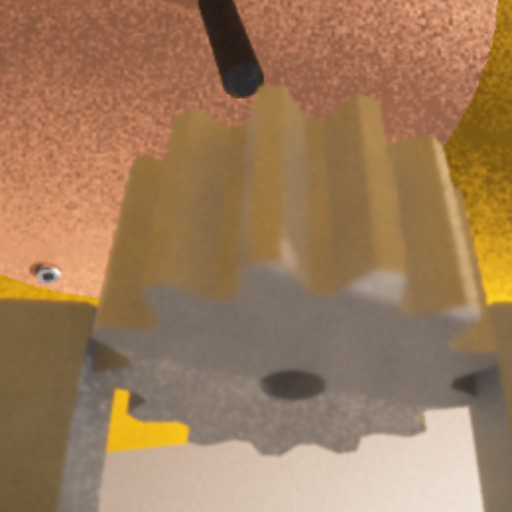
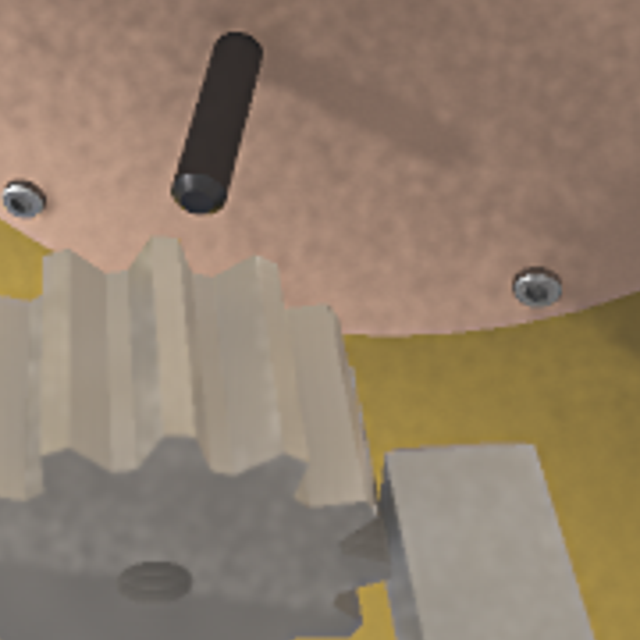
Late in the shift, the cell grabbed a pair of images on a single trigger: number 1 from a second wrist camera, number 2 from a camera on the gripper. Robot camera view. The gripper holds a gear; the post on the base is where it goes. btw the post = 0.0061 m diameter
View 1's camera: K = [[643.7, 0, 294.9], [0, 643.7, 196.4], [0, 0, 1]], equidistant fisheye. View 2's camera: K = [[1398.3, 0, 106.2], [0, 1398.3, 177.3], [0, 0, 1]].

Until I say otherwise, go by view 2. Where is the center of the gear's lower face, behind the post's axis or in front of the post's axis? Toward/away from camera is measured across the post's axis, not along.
In front
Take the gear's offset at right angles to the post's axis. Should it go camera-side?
No.
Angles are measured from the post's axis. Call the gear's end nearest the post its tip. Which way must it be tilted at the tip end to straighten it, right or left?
right
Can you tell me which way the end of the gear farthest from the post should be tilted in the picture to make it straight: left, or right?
Left
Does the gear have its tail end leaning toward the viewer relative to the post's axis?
Yes
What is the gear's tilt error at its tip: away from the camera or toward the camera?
The tip is off by 3.8° away from the camera.
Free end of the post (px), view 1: (245, 86)
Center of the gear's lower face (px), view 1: (292, 222)
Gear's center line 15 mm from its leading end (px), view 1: (292, 334)
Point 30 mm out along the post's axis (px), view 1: (302, 243)
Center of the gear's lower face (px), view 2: (143, 386)
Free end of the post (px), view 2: (196, 202)
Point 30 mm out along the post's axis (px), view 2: (134, 426)
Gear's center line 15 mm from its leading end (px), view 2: (151, 523)
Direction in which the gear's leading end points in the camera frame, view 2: [-0.02, -0.67, 0.75]
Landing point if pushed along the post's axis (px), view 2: (196, 197)
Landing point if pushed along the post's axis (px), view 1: (245, 90)
